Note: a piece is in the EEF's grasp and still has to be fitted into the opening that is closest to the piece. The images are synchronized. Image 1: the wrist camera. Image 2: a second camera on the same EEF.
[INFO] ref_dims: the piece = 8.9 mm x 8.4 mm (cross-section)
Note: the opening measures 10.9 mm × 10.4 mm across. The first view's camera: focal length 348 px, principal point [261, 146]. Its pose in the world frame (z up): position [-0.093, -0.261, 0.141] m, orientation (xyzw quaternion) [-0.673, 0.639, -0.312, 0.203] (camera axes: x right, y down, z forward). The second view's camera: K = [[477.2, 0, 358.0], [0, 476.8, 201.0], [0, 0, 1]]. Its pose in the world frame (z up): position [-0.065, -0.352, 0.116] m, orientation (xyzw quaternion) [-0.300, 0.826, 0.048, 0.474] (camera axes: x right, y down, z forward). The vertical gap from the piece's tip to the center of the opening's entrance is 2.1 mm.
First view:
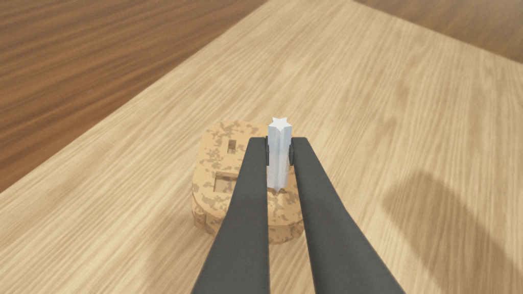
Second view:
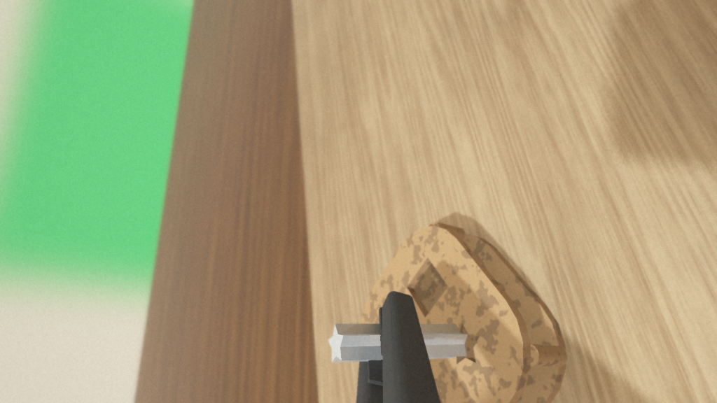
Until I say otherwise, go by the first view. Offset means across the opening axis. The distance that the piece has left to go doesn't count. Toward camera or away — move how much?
0.7 mm toward the camera.

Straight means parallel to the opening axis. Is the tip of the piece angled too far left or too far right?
Too far right

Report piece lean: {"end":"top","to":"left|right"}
{"end":"top","to":"left"}

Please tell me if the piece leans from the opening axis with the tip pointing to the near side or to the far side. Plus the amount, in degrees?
near side, 1.3°
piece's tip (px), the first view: [277, 184]
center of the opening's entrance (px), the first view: [275, 188]
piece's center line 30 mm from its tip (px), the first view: [279, 133]
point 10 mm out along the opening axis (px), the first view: [279, 174]
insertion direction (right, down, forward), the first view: [-0.16, 0.67, 0.72]
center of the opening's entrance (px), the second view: [464, 345]
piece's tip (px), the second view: [458, 342]
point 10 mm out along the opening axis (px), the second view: [436, 343]
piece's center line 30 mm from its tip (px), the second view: [354, 344]
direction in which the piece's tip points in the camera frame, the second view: [0.90, 0.11, 0.43]
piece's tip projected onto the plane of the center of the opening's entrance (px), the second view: [463, 342]
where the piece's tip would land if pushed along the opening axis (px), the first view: [276, 187]

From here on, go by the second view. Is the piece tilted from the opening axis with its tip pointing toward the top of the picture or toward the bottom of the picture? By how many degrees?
up, 3.6°

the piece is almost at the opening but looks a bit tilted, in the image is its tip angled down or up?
its tip is angled up.
